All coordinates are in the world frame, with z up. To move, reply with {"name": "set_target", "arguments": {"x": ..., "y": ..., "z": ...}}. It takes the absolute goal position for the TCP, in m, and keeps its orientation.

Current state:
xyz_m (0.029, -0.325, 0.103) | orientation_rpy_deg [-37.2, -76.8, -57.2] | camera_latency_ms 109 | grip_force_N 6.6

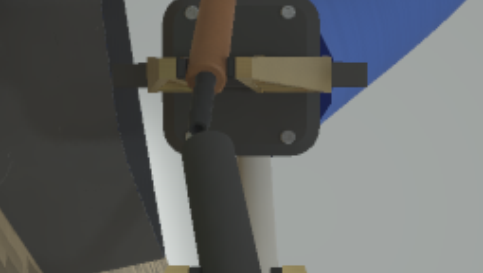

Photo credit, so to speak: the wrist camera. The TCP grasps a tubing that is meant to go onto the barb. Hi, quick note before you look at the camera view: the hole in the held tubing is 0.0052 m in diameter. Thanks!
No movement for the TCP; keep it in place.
{"name": "set_target", "arguments": {"x": 0.029, "y": -0.325, "z": 0.103}}
